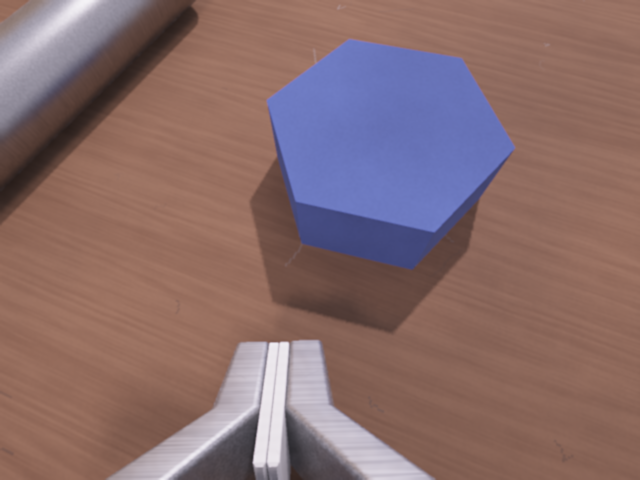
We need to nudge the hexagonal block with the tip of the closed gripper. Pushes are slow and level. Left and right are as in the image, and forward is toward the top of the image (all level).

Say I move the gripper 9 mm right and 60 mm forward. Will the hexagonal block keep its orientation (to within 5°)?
No.

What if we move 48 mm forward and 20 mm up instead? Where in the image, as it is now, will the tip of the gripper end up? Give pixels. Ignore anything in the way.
(281, 156)
